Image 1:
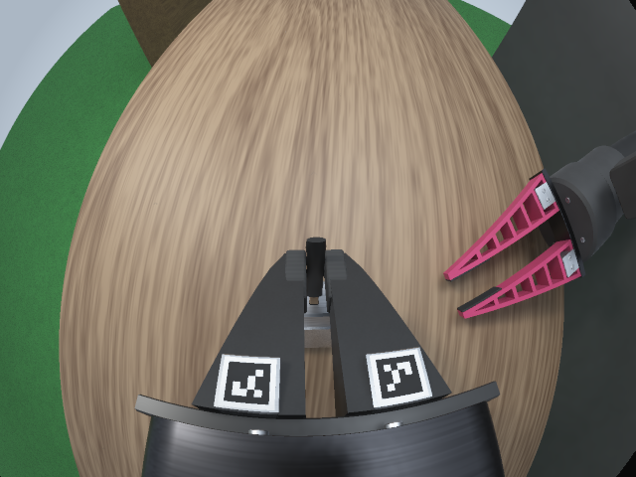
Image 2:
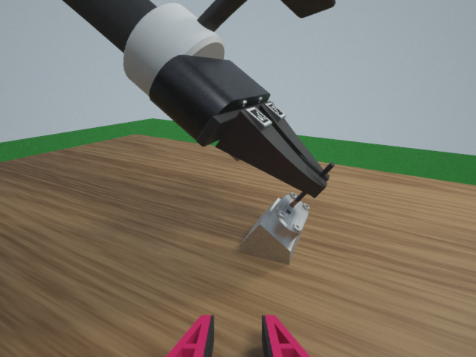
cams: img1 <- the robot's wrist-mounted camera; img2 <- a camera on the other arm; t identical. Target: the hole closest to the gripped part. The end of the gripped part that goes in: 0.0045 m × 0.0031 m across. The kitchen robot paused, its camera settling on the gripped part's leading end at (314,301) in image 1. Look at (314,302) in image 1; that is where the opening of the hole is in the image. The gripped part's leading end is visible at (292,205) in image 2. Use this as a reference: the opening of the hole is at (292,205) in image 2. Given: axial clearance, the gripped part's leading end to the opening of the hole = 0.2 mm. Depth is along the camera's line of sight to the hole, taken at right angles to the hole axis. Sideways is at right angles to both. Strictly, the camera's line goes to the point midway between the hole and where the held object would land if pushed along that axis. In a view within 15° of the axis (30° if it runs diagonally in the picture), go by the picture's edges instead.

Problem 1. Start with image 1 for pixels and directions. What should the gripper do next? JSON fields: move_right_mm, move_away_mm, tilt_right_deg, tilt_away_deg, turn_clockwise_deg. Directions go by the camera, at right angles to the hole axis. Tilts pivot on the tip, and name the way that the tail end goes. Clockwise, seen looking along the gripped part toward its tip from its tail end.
{"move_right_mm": 0.0, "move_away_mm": 0.0, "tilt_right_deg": 0, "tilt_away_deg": 0, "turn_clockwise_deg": 0}

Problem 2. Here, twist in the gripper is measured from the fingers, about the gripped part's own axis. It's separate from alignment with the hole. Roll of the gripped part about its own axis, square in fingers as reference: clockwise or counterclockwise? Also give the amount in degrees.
Hard to tell from this view: somewhere between 26° clockwise and 8° counterclockwise. I'd look again from closer, or from another side.

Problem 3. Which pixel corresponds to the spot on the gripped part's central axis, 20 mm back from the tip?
(314,277)

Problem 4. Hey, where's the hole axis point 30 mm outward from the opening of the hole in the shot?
(315,262)

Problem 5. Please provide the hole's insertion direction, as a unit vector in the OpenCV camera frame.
[-0.01, 0.79, 0.62]

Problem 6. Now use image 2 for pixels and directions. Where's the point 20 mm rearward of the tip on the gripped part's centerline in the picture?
(309,187)

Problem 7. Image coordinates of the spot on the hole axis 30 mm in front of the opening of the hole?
(319,177)

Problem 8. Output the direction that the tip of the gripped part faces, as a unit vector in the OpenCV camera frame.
[-0.56, 0.69, 0.46]

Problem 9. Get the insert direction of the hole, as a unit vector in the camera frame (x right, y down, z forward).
[-0.56, 0.69, 0.46]

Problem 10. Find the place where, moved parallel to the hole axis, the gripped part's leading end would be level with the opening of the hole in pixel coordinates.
(292,205)

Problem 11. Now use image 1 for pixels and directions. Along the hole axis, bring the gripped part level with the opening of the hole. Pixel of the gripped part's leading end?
(314,302)

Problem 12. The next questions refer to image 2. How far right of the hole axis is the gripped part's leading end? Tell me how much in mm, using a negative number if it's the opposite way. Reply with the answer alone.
0.0
